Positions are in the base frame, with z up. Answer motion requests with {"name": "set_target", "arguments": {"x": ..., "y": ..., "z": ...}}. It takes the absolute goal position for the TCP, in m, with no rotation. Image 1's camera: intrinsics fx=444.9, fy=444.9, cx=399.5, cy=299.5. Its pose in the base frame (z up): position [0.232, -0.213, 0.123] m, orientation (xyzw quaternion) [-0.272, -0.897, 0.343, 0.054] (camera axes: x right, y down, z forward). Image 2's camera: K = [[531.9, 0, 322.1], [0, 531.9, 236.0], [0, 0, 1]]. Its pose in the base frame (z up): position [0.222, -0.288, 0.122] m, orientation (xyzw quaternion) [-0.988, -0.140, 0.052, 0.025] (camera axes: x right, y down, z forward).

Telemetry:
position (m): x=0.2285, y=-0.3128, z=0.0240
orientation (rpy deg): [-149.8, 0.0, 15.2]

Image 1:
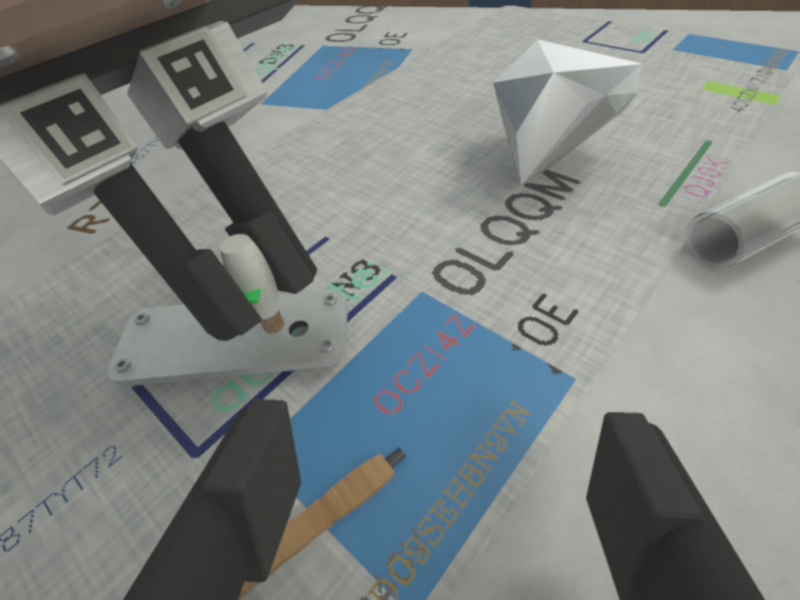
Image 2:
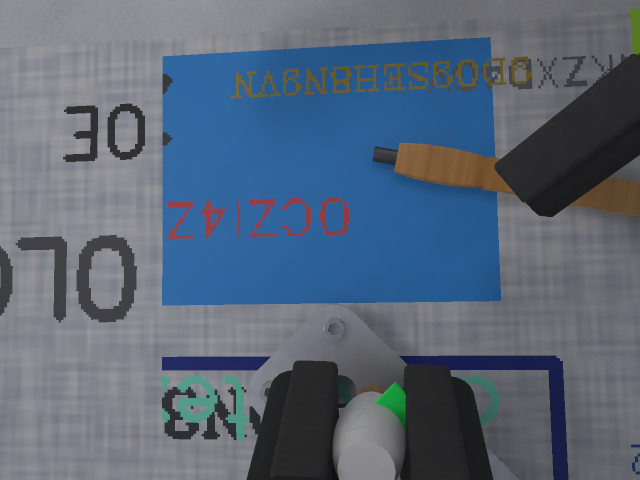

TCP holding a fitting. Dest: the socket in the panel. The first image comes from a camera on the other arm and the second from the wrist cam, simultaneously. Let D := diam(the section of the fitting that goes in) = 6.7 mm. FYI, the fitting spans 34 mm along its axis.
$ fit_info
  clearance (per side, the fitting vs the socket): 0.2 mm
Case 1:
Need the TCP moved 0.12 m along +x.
{"name": "set_target", "arguments": {"x": 0.3485, "y": -0.3128, "z": 0.0240}}
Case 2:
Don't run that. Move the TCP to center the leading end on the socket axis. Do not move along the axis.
{"name": "set_target", "arguments": {"x": 0.2217, "y": -0.3150, "z": 0.0240}}
